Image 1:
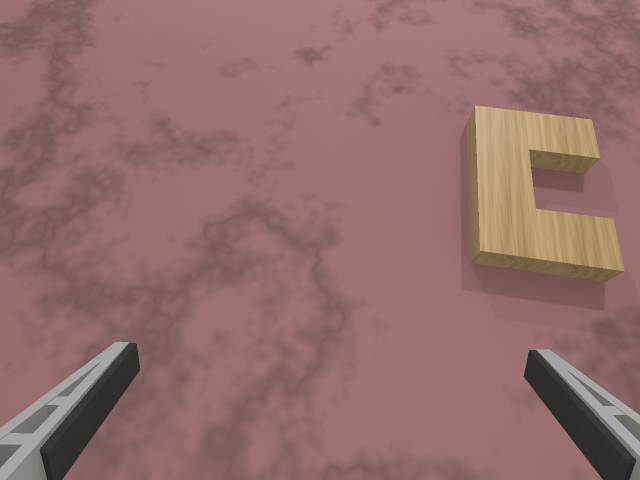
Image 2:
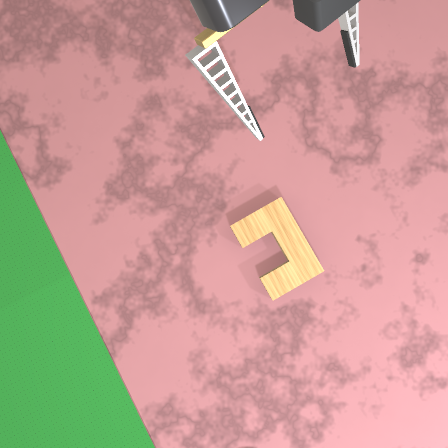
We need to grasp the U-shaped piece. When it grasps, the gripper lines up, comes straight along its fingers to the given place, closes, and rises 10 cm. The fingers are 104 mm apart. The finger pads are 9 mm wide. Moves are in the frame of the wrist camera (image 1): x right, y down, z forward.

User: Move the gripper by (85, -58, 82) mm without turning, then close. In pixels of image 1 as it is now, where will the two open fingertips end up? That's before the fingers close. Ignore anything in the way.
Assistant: (395, 184) and (612, 188)

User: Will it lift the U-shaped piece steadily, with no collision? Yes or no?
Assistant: Yes
